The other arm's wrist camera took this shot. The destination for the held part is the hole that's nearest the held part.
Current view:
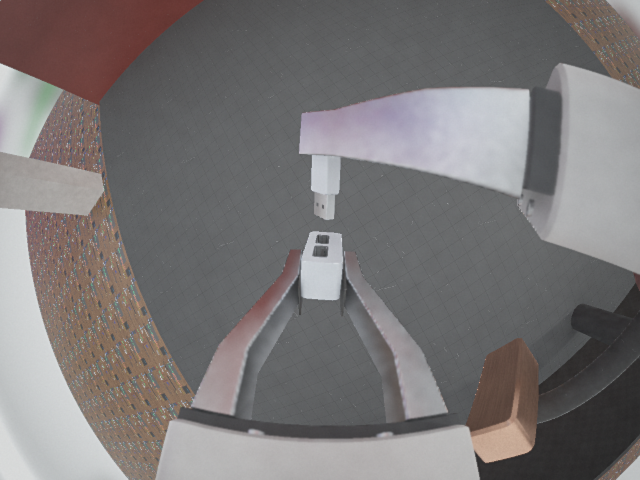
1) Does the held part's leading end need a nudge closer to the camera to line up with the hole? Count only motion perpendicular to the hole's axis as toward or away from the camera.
no
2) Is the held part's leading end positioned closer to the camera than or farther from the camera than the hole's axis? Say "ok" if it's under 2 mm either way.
closer
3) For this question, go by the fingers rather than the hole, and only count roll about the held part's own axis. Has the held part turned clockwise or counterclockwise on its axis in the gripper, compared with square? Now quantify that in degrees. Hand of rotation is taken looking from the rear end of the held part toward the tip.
21 degrees clockwise
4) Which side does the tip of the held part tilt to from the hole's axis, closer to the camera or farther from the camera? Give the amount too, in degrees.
1 degree farther
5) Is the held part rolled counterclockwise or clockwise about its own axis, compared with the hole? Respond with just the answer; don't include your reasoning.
counterclockwise
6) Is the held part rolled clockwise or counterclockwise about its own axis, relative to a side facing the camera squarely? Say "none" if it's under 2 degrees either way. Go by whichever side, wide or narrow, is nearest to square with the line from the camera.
counterclockwise
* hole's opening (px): (322, 239)
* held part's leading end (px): (323, 216)
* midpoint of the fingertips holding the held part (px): (319, 136)
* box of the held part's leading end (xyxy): [313, 213, 334, 220]
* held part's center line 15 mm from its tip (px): (324, 185)
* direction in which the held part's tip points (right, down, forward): [-0.04, 0.93, 0.36]
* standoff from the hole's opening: 13.3 mm
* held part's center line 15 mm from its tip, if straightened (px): (325, 185)
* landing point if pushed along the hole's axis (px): (322, 242)
